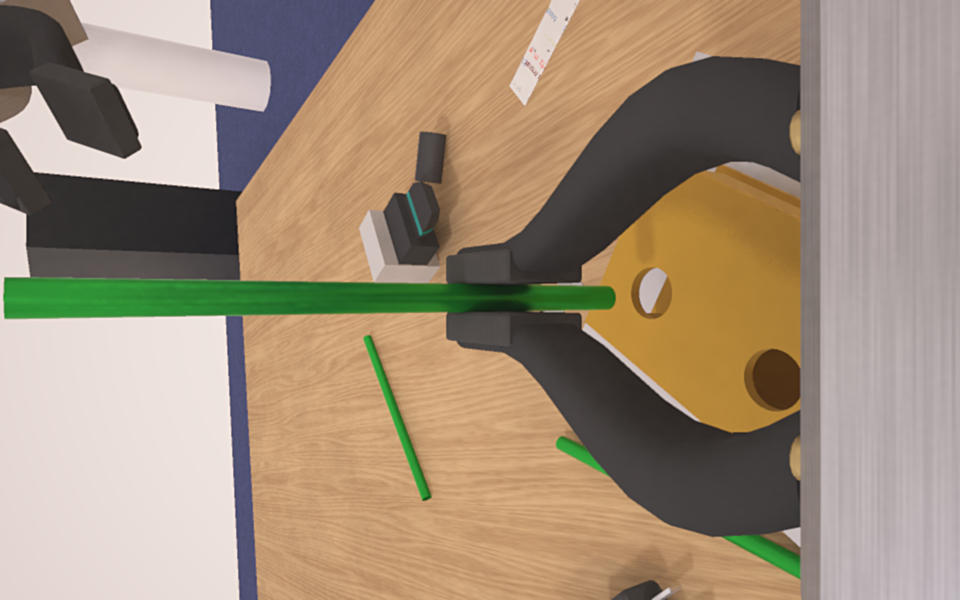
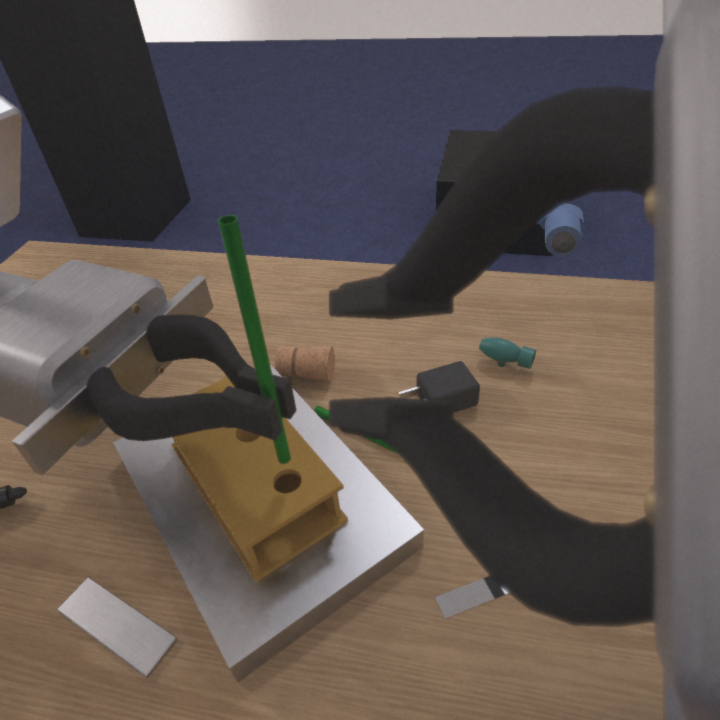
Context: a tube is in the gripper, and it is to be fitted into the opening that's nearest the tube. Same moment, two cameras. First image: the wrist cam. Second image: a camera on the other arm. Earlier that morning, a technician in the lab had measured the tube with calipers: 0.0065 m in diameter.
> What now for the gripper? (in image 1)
It's lined up and straight, so push it straight in.
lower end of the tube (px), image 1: (607,297)
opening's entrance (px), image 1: (650,293)
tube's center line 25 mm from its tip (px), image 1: (534,297)
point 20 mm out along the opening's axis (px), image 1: (600,292)
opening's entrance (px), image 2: (287,481)
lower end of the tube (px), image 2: (284,458)
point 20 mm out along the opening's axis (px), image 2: (281,456)
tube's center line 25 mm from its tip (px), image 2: (276,424)
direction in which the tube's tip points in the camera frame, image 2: [0.06, 0.74, 0.67]
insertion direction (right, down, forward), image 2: [0.06, 0.74, 0.67]
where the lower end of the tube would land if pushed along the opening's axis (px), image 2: (289,479)
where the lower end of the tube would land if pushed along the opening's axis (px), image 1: (649,297)

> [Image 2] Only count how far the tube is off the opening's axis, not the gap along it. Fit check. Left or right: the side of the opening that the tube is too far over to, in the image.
Right

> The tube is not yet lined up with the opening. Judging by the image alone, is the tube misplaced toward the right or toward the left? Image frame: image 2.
Toward the right
